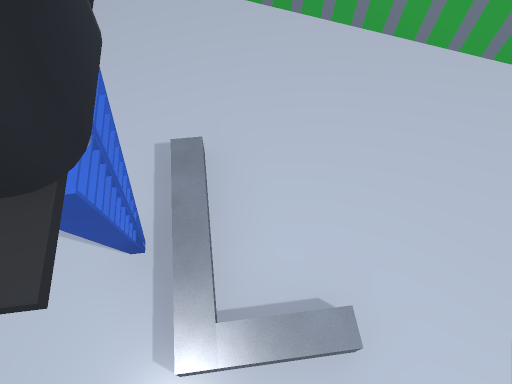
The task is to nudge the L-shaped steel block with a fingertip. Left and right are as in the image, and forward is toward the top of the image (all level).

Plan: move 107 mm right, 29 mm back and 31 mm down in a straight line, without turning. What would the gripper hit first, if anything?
The L-shaped steel block
